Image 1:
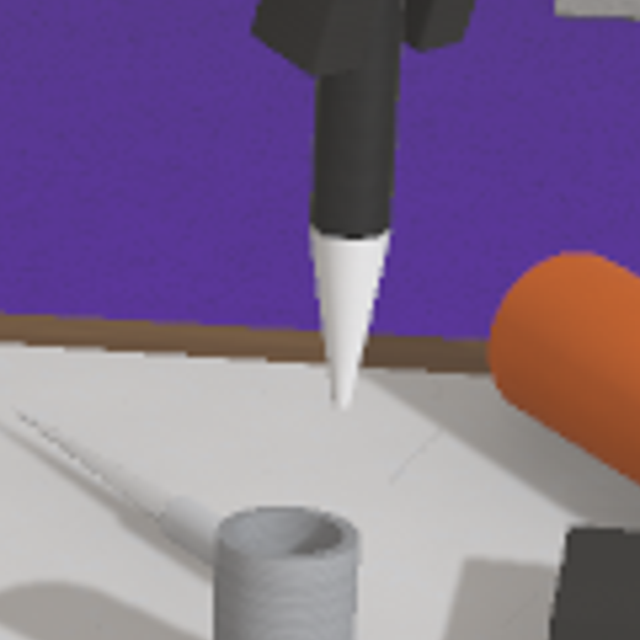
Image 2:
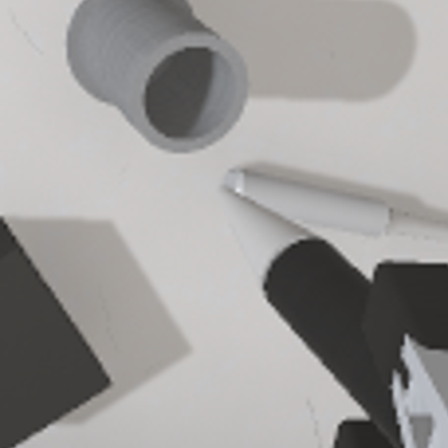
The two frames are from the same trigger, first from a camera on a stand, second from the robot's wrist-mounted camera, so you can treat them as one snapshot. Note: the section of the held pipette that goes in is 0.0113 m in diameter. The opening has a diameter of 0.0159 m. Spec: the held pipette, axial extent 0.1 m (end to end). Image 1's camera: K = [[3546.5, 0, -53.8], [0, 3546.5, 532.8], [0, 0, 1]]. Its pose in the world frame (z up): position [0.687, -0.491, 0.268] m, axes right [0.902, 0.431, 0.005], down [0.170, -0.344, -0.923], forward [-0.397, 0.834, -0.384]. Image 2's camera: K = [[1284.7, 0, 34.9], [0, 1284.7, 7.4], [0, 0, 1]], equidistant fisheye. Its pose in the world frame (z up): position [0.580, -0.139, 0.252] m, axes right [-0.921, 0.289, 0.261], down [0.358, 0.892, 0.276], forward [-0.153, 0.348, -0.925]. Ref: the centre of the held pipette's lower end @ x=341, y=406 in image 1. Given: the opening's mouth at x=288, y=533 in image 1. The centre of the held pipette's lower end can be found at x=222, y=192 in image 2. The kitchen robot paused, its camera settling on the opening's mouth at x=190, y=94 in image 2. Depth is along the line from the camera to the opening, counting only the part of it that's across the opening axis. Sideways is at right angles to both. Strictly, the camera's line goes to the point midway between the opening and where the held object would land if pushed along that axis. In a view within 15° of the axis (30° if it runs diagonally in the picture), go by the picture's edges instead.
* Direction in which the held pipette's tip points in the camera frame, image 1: [-0.01, 0.93, 0.37]
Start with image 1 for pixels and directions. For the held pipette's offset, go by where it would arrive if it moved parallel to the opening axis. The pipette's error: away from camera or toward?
Away from the camera.
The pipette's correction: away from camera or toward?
Toward the camera.
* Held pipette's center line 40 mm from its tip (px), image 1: x=355, y=133
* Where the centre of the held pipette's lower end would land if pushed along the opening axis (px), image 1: x=335, y=516
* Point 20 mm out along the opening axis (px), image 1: x=294, y=401
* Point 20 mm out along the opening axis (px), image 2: x=240, y=140
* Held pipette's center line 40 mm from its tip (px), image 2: x=347, y=323
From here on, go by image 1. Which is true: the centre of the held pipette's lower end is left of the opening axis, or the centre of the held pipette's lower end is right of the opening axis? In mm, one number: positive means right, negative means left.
7
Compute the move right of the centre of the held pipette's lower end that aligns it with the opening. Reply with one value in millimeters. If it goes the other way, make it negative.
-7
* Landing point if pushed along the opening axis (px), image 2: x=181, y=150
